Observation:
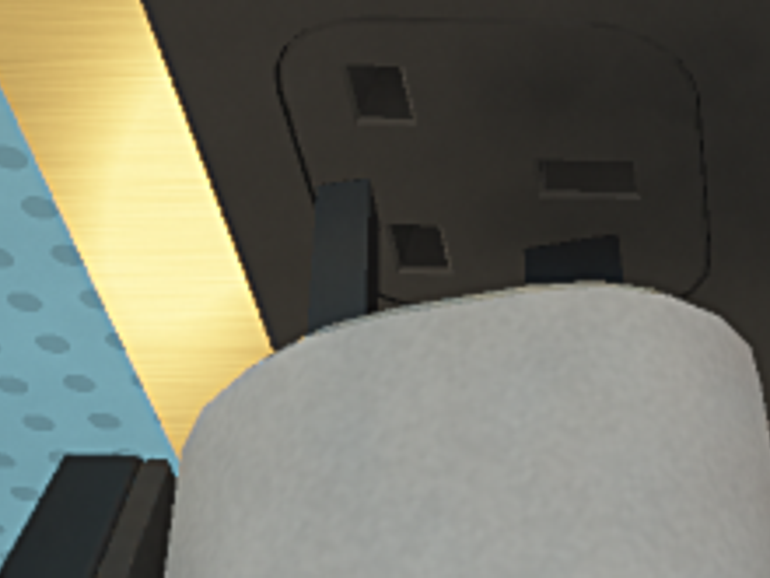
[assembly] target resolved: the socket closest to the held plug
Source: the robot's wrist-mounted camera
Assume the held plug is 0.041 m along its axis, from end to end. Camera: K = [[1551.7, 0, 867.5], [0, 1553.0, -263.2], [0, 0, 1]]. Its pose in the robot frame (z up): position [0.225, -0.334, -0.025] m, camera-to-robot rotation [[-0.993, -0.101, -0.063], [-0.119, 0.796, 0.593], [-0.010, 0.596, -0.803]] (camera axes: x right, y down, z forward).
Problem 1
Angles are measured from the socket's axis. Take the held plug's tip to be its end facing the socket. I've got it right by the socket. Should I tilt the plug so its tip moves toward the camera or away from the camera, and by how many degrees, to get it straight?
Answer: Tip toward the camera, 4°
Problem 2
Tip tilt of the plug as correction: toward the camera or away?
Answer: As correction, the tip should be tilted 4° toward the camera.
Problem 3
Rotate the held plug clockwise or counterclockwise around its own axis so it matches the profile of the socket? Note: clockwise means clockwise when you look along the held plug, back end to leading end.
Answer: Counterclockwise
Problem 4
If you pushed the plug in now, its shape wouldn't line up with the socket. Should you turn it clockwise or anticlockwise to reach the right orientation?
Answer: Turn it anticlockwise.
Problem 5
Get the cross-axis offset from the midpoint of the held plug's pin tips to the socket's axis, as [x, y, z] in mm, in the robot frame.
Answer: [0.1, 0.0, 0.0]
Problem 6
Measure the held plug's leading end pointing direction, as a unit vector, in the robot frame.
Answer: [0.23, 0.03, -0.97]
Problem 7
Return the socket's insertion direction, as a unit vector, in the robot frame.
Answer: [0.00, 0.00, -1.00]
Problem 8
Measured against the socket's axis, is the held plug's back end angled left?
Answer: No
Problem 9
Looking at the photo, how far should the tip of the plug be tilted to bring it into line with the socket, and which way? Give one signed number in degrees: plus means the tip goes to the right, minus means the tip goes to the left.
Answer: 13°
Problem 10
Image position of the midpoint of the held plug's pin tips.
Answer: x=484, y=265
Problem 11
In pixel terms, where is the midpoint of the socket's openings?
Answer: x=504, y=178
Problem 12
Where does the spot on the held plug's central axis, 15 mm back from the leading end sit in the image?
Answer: x=489, y=427
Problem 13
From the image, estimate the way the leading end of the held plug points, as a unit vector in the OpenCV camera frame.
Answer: [-0.23, -0.58, 0.78]
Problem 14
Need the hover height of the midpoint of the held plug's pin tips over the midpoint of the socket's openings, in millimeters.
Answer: 9.2
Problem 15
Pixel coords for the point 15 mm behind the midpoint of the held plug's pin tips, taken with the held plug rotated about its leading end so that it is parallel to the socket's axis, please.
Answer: x=444, y=432
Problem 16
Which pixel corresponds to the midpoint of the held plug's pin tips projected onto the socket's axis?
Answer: x=483, y=266
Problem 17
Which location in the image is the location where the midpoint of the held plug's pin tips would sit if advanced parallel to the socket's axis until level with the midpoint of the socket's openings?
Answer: x=505, y=178
